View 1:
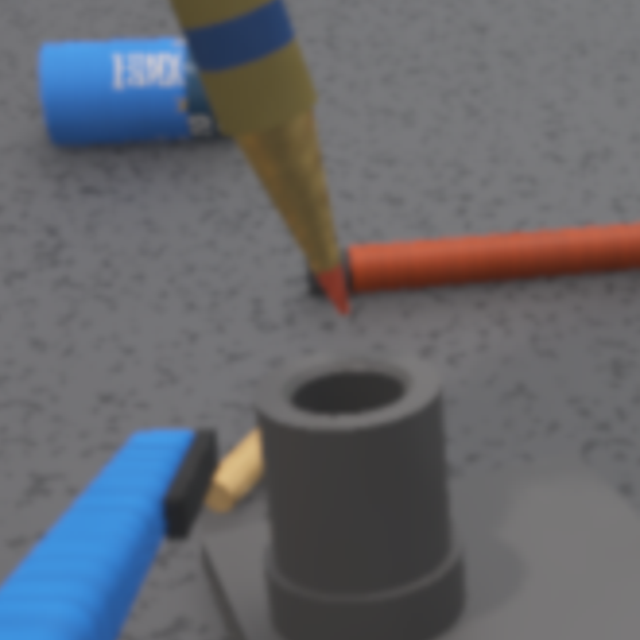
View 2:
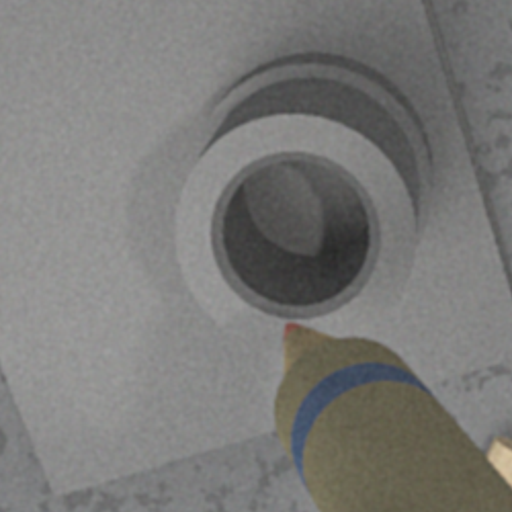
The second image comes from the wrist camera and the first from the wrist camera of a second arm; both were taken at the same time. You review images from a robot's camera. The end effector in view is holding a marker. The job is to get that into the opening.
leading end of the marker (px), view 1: (345, 313)
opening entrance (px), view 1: (347, 386)
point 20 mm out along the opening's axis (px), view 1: (337, 282)
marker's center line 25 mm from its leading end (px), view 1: (297, 188)
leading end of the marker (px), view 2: (290, 328)
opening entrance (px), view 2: (295, 236)
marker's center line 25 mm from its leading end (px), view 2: (325, 377)
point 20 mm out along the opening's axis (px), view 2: (284, 271)
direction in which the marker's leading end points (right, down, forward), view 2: [-0.23, -0.36, 0.91]
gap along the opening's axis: 10 mm
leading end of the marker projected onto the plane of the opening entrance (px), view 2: (295, 309)
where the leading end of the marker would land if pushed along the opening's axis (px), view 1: (349, 363)
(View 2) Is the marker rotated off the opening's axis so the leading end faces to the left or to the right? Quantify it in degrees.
14.2 degrees left
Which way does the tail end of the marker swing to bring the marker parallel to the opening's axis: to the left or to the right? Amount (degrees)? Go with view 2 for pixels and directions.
14.2 degrees left
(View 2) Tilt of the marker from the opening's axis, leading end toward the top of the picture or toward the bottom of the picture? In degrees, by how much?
1.0 degrees down
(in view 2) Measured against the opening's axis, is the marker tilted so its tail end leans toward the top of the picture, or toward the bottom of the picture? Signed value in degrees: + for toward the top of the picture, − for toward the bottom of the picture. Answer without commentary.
1.0
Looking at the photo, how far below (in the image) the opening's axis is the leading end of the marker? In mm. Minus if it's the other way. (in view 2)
10
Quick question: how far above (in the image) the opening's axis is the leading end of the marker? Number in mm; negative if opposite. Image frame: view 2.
-10
